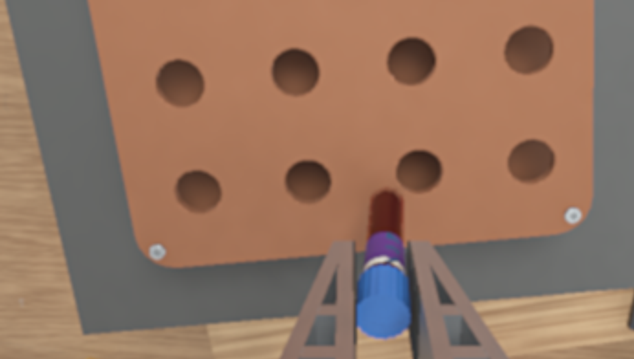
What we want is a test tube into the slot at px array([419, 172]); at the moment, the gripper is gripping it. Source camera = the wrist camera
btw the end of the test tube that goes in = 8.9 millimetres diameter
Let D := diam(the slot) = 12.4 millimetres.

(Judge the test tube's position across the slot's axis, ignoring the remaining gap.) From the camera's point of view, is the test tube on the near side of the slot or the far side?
The far side.
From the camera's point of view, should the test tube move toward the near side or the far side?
Toward the near side.
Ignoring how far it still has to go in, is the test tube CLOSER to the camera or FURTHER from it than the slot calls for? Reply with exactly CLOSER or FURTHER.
FURTHER
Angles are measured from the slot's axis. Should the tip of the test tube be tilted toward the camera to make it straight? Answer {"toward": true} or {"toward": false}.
{"toward": false}
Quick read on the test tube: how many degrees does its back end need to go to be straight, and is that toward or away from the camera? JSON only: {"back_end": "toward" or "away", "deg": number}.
{"back_end": "toward", "deg": 6.3}
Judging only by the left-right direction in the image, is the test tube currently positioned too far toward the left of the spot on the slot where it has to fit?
Yes
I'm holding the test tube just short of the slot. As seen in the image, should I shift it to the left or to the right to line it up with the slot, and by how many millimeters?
To the right, 10.0 mm
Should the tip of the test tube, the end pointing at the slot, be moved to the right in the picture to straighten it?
No
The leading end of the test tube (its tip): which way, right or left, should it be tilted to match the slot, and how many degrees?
Left, 6.1°
